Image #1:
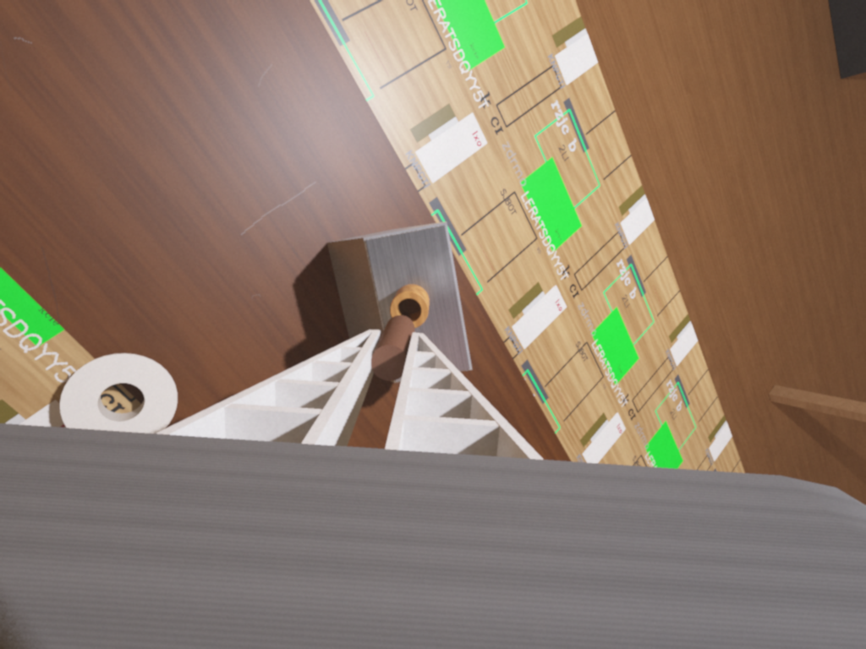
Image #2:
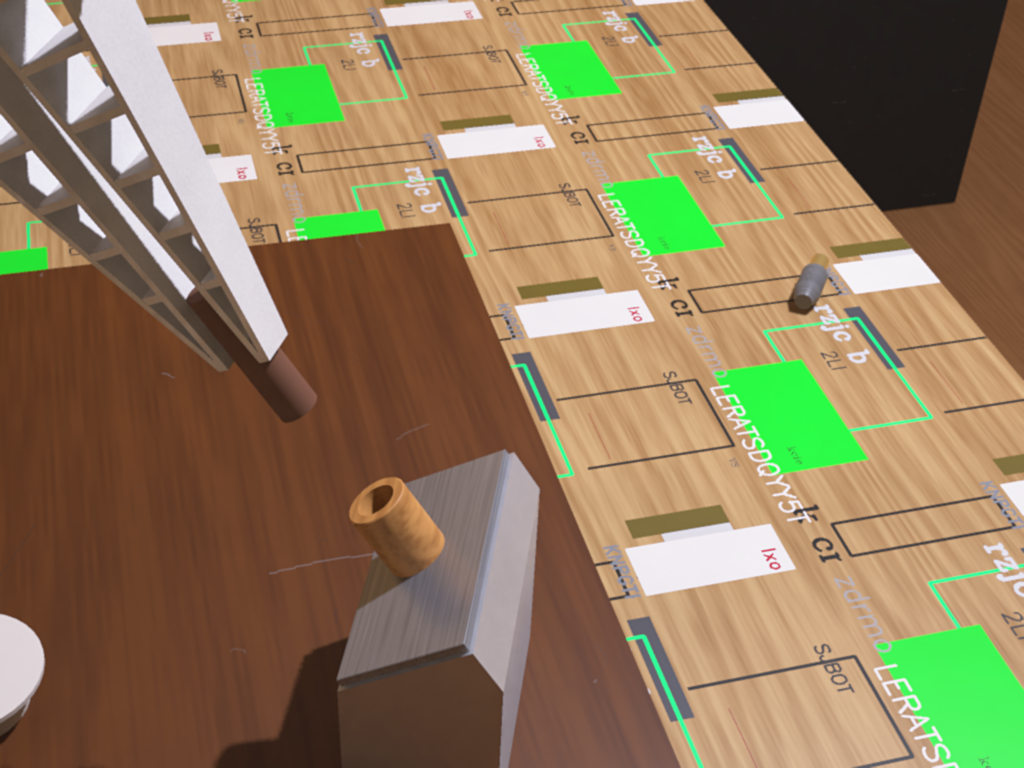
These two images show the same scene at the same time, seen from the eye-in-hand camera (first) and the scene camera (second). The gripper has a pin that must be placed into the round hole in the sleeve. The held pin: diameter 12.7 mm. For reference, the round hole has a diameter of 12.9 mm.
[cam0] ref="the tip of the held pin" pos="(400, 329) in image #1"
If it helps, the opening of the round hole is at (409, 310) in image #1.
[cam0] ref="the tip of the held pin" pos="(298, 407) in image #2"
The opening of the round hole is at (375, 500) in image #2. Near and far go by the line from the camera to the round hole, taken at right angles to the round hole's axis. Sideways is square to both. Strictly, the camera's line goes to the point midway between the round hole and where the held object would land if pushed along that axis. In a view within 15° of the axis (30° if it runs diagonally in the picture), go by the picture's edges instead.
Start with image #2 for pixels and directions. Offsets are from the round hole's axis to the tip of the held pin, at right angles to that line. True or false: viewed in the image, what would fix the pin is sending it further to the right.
True
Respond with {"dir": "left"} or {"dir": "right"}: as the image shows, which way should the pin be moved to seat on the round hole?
{"dir": "right"}
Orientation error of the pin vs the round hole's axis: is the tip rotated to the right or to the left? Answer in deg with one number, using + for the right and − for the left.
0
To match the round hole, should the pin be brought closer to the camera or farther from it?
Closer
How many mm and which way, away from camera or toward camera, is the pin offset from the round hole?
1 mm away from the camera.
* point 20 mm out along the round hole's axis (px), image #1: (406, 319)
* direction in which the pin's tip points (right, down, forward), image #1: [0.01, -0.23, 0.97]
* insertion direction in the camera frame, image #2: [0.49, 0.72, 0.49]
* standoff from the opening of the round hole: 0.040 m
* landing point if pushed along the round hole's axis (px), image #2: (372, 500)
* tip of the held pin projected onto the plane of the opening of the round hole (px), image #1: (406, 310)
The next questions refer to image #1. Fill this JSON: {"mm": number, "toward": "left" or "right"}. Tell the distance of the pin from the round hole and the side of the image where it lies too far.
{"mm": 1, "toward": "left"}
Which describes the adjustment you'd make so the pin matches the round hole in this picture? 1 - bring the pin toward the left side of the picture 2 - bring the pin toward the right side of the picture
2
